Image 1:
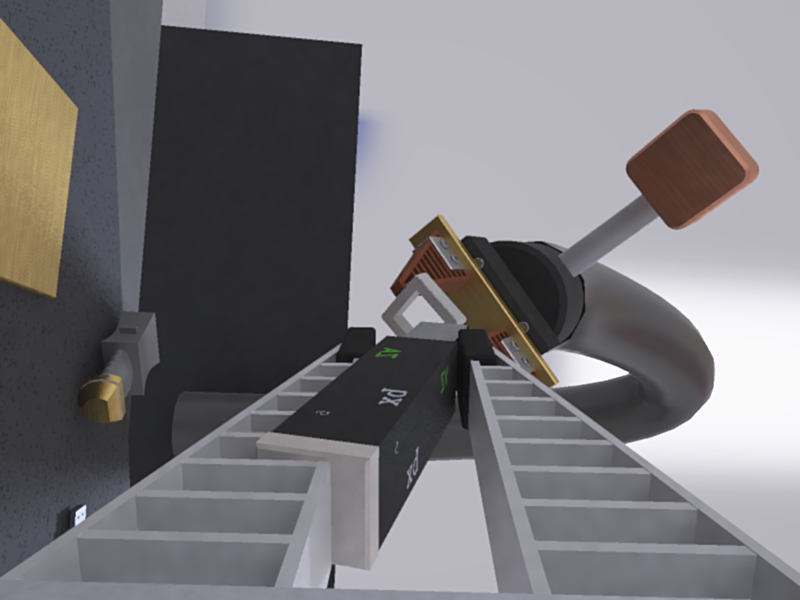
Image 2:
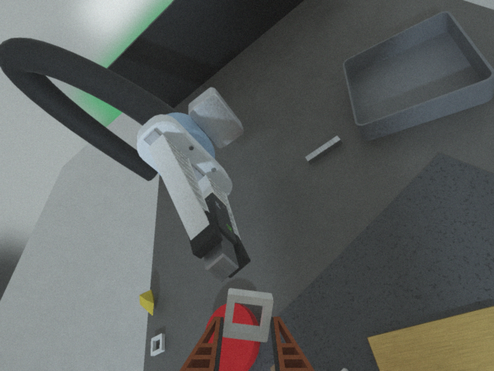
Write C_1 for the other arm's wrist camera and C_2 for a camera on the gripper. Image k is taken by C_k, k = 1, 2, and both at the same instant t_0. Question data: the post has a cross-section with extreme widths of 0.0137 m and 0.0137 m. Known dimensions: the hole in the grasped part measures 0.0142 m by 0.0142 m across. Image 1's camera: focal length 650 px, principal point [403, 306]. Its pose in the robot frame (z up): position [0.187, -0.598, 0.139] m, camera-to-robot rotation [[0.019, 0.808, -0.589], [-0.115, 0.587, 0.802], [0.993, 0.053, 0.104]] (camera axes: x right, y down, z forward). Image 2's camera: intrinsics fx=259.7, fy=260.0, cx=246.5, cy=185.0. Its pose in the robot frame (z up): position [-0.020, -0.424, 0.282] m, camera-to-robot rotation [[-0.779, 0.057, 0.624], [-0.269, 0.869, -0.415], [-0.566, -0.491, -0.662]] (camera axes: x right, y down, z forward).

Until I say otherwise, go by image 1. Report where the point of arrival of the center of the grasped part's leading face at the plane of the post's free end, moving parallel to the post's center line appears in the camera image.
[399, 336]
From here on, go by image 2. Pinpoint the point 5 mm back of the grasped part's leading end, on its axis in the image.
[247, 317]
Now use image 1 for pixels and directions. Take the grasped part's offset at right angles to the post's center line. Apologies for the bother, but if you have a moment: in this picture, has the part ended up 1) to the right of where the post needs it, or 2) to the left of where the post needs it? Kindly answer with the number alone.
2
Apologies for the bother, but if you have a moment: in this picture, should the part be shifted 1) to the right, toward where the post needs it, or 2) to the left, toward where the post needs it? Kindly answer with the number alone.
1
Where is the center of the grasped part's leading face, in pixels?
[417, 319]
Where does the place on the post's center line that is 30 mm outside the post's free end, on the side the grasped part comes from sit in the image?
[462, 322]
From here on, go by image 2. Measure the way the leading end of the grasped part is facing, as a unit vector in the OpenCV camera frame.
[-0.01, -0.10, 1.00]
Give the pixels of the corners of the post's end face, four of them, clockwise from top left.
[207, 270], [223, 256], [236, 268], [221, 281]
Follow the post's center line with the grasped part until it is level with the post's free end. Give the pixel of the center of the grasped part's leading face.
[240, 281]
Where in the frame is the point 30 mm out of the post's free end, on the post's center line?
[229, 310]
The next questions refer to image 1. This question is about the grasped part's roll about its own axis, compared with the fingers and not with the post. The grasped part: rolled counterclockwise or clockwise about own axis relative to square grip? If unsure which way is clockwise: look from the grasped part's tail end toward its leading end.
Clockwise
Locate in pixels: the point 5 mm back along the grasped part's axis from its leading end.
[425, 316]
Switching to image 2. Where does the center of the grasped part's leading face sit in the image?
[247, 311]
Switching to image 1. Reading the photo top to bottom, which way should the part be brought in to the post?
Toward the bottom
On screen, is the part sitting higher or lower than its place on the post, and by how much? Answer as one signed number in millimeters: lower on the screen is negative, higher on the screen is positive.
+2 mm
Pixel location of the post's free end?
[444, 344]
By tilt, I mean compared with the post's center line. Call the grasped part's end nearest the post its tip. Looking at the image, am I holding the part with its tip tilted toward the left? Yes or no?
Yes
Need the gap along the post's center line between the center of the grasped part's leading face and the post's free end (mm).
22 mm
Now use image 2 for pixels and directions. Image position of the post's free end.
[222, 269]
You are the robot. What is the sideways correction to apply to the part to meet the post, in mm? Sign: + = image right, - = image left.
-8 mm
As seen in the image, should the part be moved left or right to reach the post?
Left
